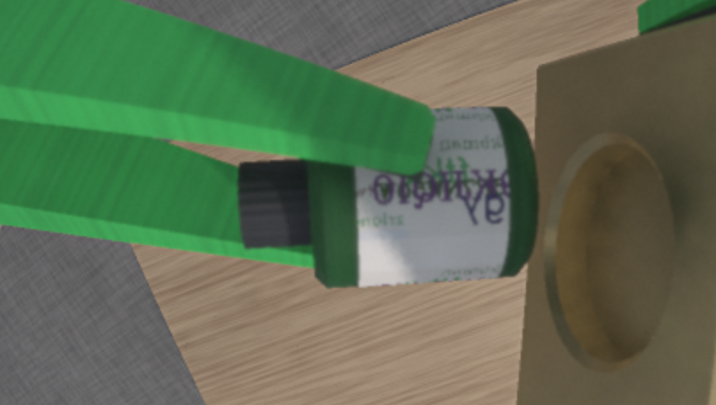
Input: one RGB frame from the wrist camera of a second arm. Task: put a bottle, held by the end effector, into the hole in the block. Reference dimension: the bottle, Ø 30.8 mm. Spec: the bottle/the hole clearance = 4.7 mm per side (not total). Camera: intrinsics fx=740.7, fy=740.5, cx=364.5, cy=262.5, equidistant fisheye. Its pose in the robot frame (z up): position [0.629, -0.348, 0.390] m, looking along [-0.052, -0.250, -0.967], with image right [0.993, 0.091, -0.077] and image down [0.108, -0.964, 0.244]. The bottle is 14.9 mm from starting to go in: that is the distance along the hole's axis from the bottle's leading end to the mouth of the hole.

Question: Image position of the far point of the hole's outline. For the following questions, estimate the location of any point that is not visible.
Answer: (548, 246)
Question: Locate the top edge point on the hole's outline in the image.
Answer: (605, 142)
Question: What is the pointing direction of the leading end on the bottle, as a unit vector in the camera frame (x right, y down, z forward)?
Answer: [1.00, -0.06, 0.05]
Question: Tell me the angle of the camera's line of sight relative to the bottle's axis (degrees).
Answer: 74.9
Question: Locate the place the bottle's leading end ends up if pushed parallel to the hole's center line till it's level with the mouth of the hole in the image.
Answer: (586, 196)
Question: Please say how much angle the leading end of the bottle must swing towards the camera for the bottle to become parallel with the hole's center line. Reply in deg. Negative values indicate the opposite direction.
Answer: -11.6
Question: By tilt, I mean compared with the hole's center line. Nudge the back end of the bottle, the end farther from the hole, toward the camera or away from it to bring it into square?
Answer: Toward the camera
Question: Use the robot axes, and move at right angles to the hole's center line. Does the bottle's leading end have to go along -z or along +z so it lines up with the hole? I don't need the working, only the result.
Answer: +z
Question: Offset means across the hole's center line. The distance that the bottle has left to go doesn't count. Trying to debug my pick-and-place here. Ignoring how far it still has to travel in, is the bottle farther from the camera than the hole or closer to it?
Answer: Farther
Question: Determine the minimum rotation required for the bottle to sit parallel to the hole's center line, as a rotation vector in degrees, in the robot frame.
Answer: [-2, 10, -7]
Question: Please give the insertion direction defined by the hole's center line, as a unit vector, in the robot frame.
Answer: [0.95, 0.00, -0.32]
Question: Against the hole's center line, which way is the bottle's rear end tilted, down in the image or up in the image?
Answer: Down
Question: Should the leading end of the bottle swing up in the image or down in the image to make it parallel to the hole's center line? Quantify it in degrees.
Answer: 5.7° down
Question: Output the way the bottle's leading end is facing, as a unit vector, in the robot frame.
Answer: [0.98, 0.13, -0.14]
